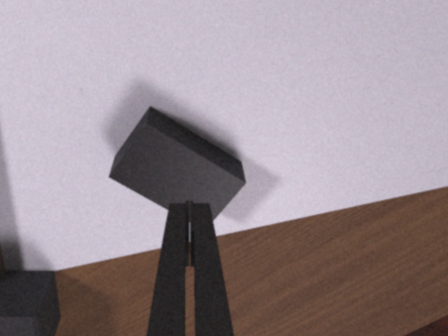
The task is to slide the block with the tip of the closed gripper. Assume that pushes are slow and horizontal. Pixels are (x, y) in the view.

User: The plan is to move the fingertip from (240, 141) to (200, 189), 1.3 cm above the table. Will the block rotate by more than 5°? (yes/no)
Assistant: yes
